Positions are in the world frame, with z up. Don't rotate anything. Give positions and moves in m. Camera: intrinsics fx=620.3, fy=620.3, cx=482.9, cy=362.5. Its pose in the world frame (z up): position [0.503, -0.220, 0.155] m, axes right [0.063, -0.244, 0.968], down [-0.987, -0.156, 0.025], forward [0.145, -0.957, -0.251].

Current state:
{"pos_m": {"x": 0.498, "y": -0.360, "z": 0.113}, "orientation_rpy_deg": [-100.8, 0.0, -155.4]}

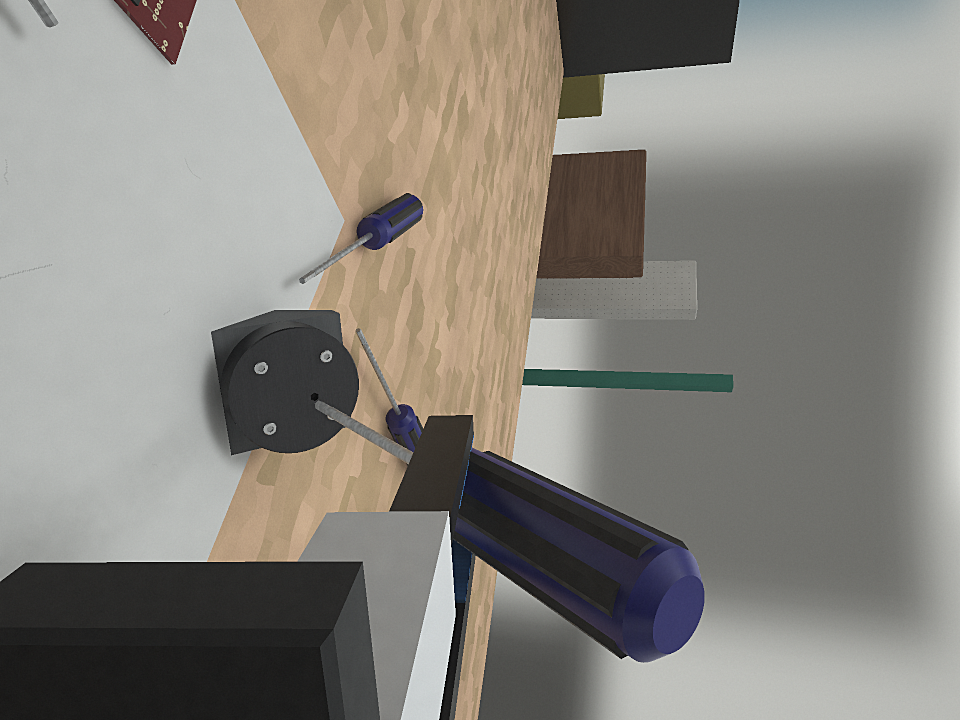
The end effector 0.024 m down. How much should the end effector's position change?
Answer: {"x": 0.000, "y": 0.000, "z": -0.024}
